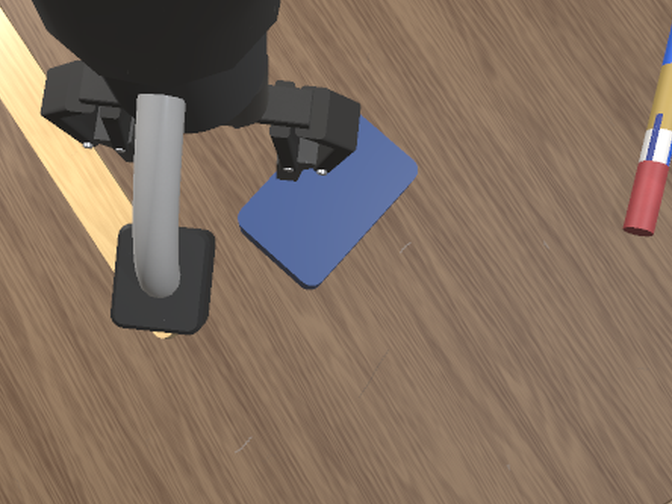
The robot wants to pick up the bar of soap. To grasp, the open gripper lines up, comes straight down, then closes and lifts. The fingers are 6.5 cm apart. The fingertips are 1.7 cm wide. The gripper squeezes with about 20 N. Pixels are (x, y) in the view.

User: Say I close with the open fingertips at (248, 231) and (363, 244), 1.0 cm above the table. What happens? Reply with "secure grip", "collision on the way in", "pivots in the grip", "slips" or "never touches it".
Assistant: collision on the way in
